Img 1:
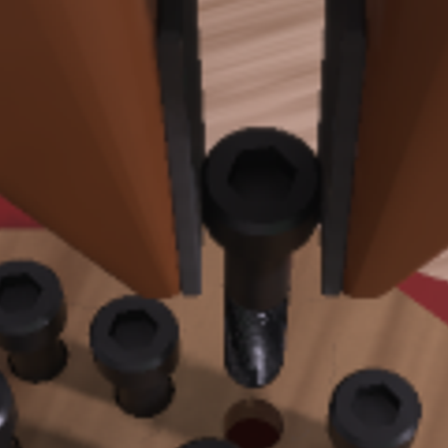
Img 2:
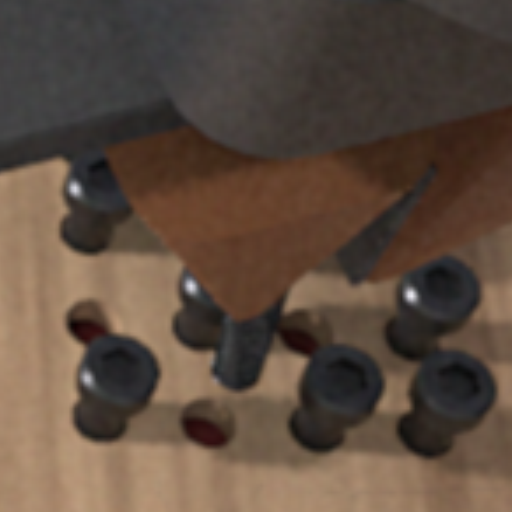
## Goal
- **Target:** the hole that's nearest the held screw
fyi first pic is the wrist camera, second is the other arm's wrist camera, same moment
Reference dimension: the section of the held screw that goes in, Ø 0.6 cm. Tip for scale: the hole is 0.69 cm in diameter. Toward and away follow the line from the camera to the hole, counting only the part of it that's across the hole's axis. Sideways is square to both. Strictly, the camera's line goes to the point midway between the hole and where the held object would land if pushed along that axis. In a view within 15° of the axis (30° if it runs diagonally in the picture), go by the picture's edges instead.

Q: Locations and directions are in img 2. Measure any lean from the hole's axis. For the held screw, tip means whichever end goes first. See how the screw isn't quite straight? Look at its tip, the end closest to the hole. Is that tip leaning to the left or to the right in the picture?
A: Right
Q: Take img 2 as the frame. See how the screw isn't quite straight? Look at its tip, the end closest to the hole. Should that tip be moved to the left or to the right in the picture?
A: Left
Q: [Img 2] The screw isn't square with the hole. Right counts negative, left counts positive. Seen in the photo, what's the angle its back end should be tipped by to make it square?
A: -4.8°
